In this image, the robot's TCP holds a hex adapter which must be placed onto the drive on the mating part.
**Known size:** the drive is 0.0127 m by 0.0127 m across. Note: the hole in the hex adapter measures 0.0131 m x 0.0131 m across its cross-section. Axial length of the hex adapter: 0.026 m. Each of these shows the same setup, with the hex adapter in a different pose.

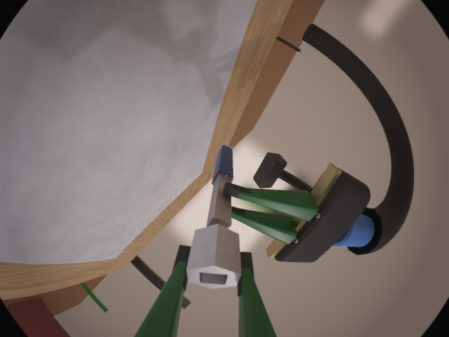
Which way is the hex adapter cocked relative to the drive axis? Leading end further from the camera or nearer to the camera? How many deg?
0 deg
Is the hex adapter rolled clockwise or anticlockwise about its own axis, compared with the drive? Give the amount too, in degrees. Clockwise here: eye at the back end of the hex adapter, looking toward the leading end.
Anticlockwise, 21 deg
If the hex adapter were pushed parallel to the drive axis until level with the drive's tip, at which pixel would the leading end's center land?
[217, 228]

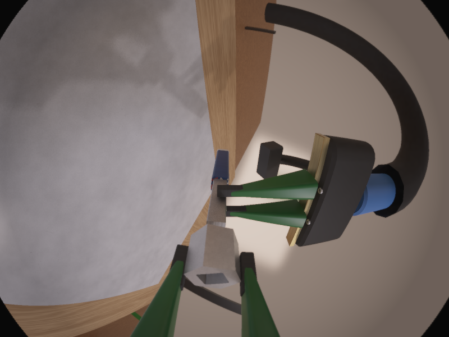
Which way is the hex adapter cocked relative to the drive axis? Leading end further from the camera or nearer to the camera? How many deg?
Nearer, 2 deg
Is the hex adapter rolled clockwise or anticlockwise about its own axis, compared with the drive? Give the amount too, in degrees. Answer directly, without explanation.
Anticlockwise, 21 deg
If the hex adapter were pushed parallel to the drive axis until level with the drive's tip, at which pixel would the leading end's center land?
[216, 224]

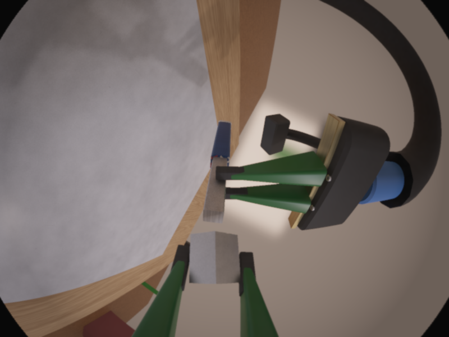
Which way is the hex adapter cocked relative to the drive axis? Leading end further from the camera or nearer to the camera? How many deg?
Nearer, 13 deg
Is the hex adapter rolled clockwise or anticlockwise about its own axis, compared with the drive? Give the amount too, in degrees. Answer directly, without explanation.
0 deg
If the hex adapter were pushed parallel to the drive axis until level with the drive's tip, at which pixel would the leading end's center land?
[215, 217]

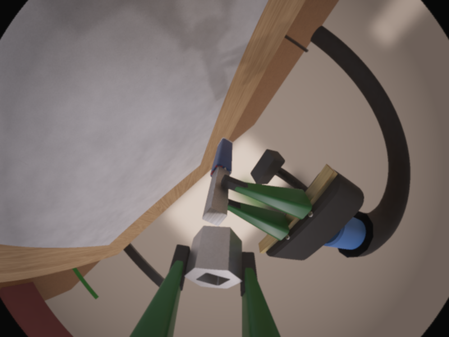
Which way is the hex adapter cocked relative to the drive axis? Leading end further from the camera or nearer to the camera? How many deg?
Nearer, 1 deg
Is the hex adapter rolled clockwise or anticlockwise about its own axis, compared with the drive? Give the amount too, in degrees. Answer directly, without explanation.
0 deg
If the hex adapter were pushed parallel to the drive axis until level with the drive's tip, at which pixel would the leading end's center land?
[219, 220]

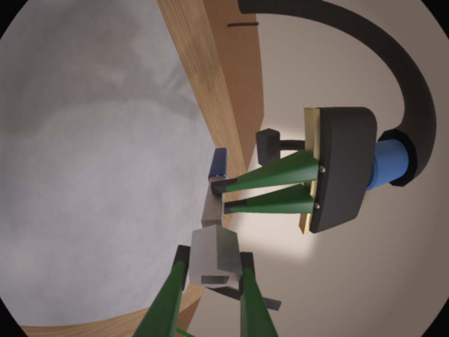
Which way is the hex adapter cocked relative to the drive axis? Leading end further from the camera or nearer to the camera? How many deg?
Nearer, 5 deg
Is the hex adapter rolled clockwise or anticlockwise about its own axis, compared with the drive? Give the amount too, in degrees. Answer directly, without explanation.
Clockwise, 12 deg
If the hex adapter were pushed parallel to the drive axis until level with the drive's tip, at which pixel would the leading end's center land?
[215, 226]

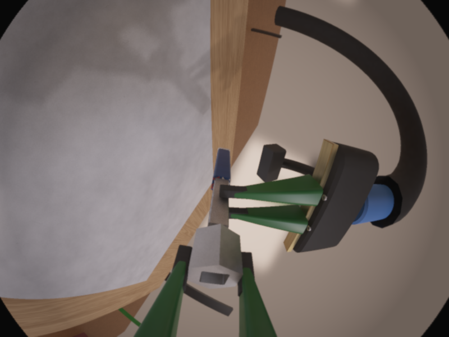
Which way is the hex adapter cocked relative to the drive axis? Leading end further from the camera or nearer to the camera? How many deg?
0 deg
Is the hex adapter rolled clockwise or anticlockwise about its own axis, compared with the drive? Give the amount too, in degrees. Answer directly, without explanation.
0 deg
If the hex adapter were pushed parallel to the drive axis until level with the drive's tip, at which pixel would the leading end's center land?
[217, 230]

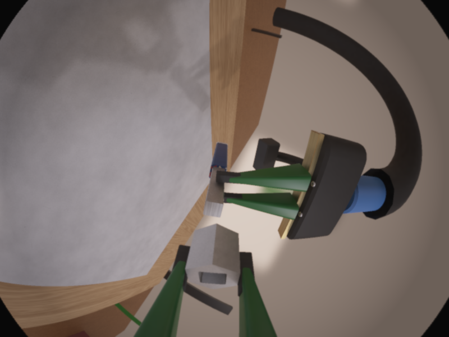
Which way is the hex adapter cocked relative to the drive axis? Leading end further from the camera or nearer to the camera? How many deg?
0 deg
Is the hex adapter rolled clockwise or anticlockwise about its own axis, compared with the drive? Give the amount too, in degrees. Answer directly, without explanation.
Anticlockwise, 9 deg
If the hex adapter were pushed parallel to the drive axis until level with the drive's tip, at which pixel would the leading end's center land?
[218, 213]
